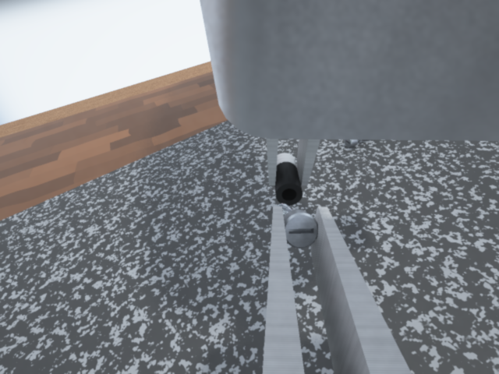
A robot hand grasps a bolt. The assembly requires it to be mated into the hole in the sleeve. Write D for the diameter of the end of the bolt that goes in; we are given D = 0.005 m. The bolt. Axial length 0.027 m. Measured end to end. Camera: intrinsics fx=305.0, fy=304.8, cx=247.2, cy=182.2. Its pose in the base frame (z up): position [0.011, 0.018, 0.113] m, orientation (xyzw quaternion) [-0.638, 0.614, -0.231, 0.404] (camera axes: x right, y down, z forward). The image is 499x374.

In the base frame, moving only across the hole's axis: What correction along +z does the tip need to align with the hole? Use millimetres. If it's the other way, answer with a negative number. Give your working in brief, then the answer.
Move right ≈ 3.1 mm, along [0.13, -0.99, -0.02]
Move farther from the camera ≈ 0.3 mm, along [-0.05, 0.01, -1.00]
z: 3.1 × -0.02 + 0.3 × -1.0 = -0.4 mm
Answer: -0.4
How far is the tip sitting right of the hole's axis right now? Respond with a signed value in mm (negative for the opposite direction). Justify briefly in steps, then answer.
Tip at [282, 210], hole at [289, 194]
Gap along the axis ≈ 9.1 mm
Pushed straight in, it lands at [280, 195]
Its miss has a component of 8.4 px left
Scale that way ≈ 2.73 px/mm
Offset = 8.4 / 2.73 = 3.1 mm
Answer: -3.1
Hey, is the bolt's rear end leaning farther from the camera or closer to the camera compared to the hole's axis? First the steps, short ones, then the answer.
Tip at [282, 210]
20 mm back along its center line: [295, 224]
If it were straight, that would be at [287, 253]
The difference has a component of 21.9 px closer to the camera
At about 2.62 px/mm, that's 21.9 / 2.62 = 8.4 mm
Its rear end leans asin(8.4 / 20) = 25° that way, so its tip points farther from the camera
Answer: Closer
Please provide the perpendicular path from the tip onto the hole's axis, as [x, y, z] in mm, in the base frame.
[0.4, -3.0, -0.4]
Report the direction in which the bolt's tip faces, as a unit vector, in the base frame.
[0.84, 0.29, -0.46]
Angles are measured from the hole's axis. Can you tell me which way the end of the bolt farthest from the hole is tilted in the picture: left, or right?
Right
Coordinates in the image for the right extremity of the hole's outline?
[296, 193]
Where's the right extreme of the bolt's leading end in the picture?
[289, 209]
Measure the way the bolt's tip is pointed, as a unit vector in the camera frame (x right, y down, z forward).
[-0.07, -0.11, 0.99]
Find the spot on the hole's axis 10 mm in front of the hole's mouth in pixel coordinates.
[291, 211]
